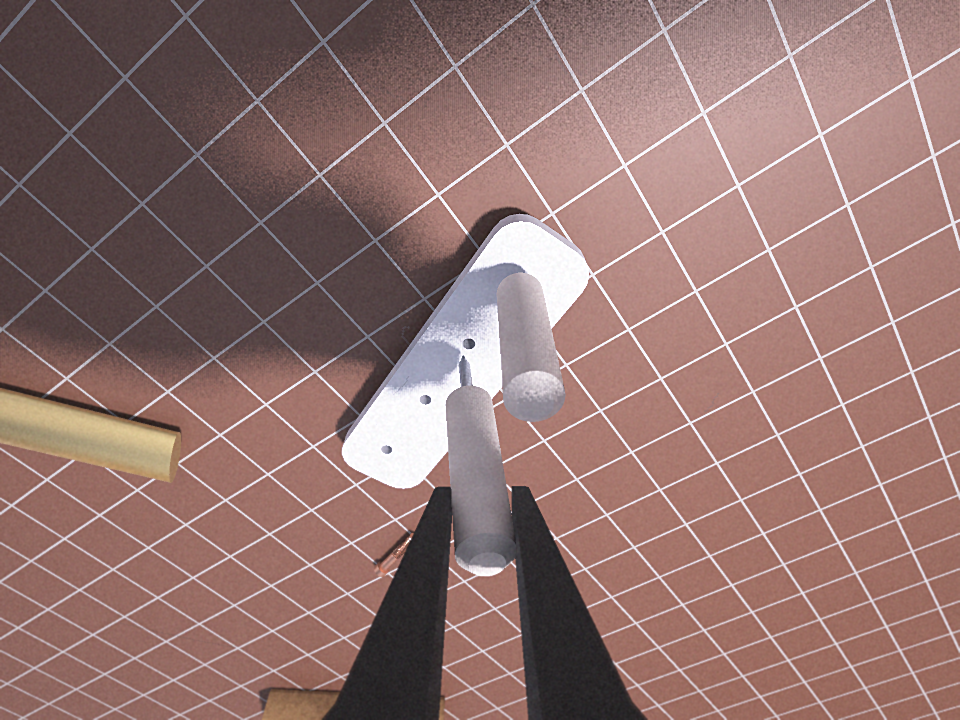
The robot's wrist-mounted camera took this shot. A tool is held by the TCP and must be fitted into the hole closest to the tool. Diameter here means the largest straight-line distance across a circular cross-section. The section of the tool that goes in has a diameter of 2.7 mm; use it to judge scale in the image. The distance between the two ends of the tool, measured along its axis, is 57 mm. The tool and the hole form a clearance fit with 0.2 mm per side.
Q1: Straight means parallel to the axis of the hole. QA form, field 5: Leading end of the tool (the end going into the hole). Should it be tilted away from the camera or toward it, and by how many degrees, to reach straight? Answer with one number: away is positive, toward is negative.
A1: 2.3°
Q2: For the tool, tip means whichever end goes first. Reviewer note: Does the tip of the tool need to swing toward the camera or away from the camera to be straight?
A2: The tip needs to swing 2.3° away from the camera.
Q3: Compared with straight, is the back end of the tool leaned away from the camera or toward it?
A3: Away from the camera
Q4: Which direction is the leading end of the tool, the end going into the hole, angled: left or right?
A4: left
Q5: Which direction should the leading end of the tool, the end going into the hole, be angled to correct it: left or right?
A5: right
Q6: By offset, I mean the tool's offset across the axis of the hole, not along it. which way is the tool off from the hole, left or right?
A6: left
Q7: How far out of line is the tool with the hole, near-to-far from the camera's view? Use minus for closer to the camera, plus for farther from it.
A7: +1.7 mm
